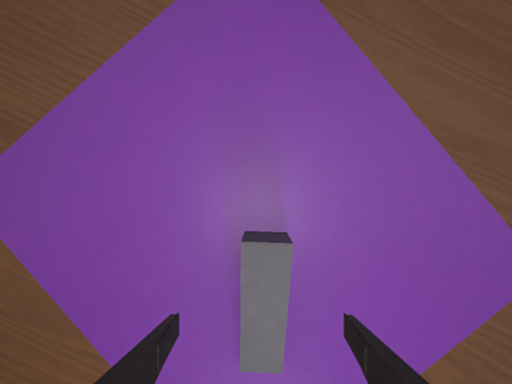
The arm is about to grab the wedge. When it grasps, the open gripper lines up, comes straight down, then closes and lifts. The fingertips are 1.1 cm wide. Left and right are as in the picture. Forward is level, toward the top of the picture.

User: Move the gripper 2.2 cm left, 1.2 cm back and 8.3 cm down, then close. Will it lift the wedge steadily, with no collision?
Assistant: No.
